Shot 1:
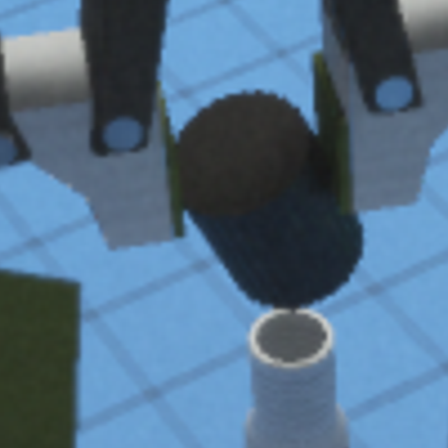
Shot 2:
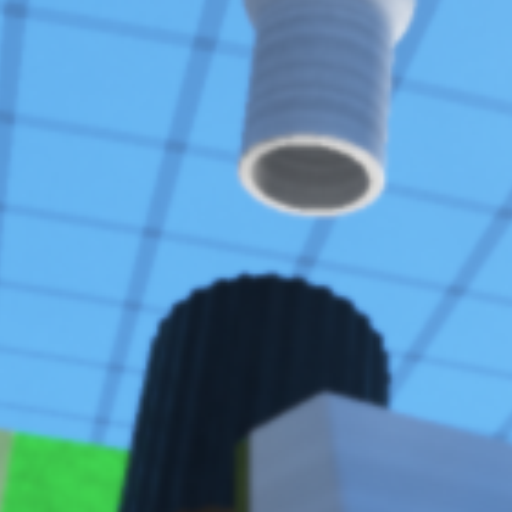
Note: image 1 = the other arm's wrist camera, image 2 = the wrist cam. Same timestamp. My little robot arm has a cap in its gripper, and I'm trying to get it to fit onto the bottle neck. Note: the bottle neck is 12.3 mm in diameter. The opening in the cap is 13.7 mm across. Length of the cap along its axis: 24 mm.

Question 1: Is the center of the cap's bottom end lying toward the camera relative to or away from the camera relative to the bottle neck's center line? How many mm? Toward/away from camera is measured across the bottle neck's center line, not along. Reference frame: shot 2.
0 mm
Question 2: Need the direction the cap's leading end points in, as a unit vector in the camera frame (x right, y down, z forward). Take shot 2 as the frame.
[0.09, -0.75, 0.66]
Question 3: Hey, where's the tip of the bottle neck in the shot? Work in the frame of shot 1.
(291, 336)
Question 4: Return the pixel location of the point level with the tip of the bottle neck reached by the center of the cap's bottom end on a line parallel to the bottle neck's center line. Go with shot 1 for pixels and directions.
(301, 341)
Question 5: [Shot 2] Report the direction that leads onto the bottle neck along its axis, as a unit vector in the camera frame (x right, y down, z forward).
[0.10, -0.94, 0.33]
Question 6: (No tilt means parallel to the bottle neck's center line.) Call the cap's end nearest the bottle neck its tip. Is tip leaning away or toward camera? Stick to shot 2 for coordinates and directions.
away
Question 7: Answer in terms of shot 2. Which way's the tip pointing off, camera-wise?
Away from the camera.
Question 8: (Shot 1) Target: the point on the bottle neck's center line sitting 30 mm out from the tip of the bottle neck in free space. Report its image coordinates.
(283, 177)
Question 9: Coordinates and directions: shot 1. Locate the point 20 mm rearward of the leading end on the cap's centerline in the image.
(248, 170)
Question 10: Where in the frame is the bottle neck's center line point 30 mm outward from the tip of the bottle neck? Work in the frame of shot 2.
(276, 510)
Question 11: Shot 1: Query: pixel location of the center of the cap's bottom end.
(297, 249)
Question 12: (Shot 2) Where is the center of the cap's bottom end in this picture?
(269, 368)
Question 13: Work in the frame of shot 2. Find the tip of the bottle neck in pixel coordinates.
(310, 178)
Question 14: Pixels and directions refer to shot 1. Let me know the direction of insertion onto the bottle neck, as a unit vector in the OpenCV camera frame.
[0.07, 0.74, 0.67]
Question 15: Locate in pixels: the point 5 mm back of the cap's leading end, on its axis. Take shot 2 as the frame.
(264, 411)
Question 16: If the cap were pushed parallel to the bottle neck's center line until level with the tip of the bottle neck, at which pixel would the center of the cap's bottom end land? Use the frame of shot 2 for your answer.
(289, 178)
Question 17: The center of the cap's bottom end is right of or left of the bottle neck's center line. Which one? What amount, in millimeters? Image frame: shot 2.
Left, 2 mm
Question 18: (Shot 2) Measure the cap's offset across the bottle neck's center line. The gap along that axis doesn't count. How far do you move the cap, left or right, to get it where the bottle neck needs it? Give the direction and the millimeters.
2 mm right
